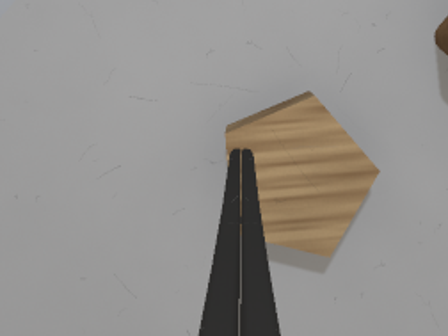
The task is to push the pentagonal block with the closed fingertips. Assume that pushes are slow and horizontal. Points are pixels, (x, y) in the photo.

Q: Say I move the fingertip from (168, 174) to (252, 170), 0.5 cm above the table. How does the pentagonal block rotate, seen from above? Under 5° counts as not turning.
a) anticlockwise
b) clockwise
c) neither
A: c
